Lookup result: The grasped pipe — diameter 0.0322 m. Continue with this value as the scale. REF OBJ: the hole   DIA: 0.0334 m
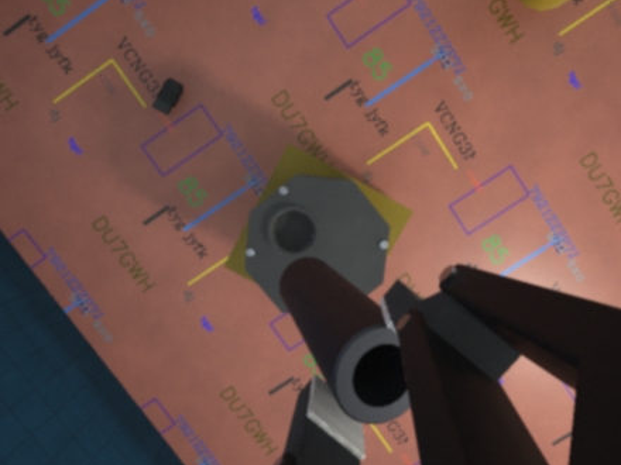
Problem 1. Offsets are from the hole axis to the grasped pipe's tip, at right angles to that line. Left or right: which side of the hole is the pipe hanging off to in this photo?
right
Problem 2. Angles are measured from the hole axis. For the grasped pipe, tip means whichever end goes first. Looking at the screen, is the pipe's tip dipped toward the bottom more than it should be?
Yes
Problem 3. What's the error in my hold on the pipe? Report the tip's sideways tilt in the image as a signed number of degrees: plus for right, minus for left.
-16°
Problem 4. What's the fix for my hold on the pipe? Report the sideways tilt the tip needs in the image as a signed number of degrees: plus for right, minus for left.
16°
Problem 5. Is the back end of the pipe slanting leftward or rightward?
It slants rightward.
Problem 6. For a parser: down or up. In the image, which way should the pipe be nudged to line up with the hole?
up
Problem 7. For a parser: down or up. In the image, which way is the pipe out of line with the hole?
down
